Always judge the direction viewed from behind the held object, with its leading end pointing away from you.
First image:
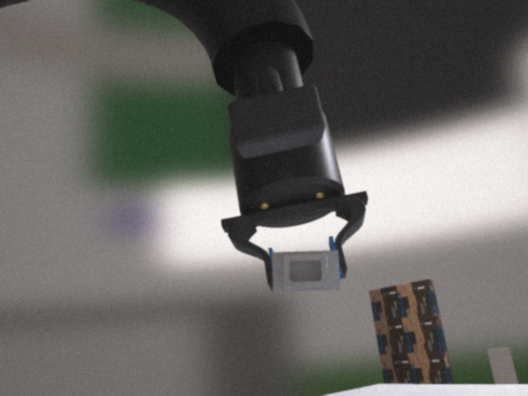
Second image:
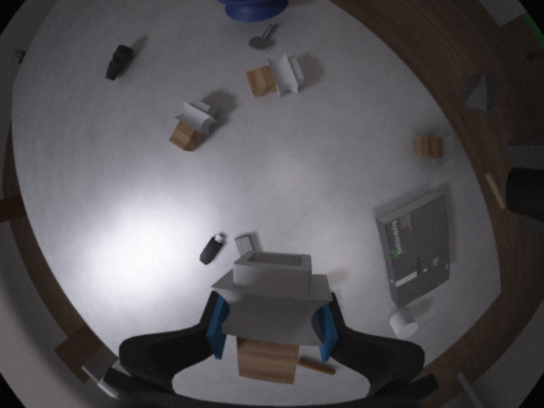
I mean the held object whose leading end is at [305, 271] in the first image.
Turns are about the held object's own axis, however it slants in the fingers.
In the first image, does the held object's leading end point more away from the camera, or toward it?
toward
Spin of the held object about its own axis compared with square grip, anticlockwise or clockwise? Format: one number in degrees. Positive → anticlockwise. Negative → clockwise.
9.1
